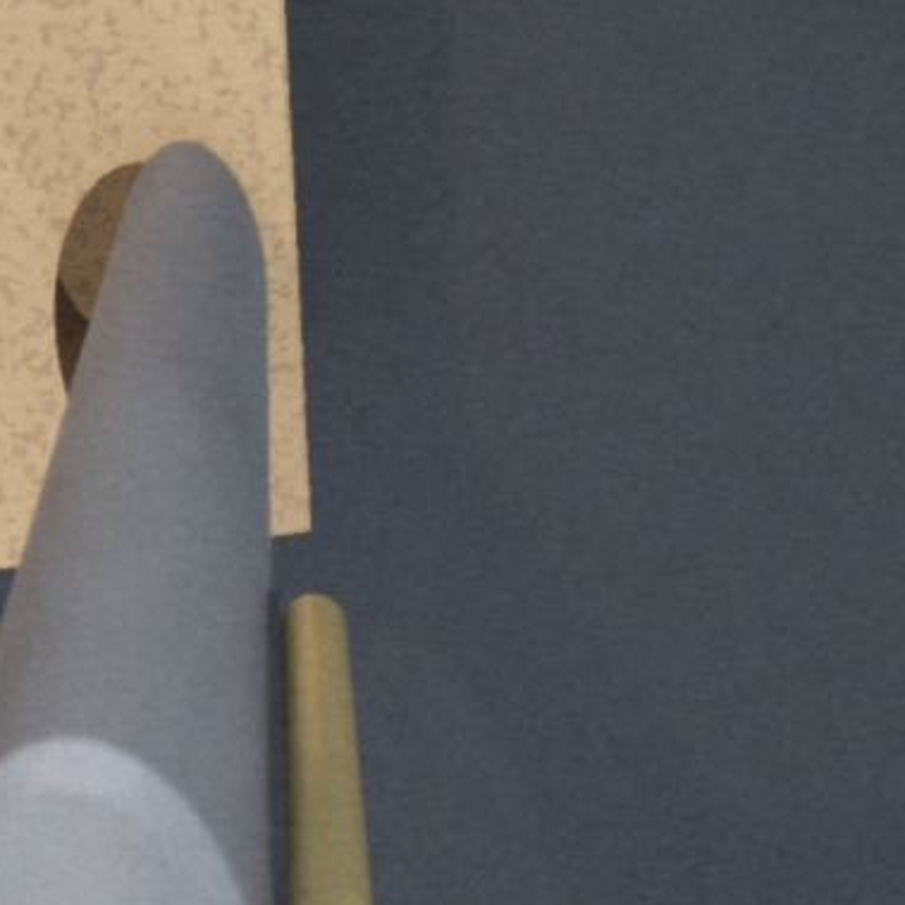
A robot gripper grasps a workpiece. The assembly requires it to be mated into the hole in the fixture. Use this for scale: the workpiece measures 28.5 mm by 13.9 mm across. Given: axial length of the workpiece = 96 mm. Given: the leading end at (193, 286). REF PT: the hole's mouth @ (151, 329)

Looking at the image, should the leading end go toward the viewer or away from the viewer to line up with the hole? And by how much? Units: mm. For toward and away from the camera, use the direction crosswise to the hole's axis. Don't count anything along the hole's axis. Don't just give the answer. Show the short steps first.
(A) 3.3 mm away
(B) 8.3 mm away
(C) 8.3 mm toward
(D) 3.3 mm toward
Leading end at (193, 286), hole at (151, 329)
Gap along the axis ≈ 1.0 mm
Pushed straight in, it lands at (192, 283)
Its miss has a component of 32.9 px toward the viewer
Scale that way ≈ 10.1 px/mm
Offset = 32.9 / 10.1 = 3.3 mm
Answer: A
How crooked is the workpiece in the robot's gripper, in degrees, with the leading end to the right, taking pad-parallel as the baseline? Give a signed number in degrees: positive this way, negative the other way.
0
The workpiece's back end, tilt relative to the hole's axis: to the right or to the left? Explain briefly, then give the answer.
Leading end at (193, 286)
50 mm back along its center line: (162, 532)
If it were straight, that would be at (273, 520)
The difference has a component of 110.6 px to the left
At about 15.66 px/mm, that's 110.6 / 15.66 = 7.1 mm
Its back end leans asin(7.1 / 50) = 8° that way, so its leading end points to the right
Answer: Left
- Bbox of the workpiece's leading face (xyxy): [130, 152, 255, 414]
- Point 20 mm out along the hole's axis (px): (170, 408)
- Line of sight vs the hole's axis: 20°
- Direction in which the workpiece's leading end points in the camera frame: [-0.03, -0.30, 0.95]
